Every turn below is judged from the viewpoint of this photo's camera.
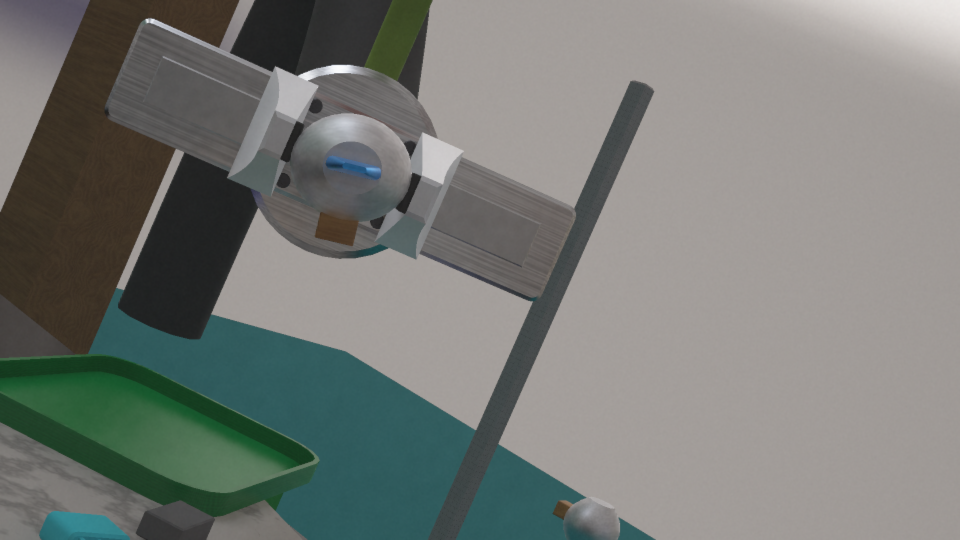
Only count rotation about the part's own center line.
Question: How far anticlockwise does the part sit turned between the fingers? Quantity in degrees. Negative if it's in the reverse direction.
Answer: 10
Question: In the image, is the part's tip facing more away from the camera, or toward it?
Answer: toward
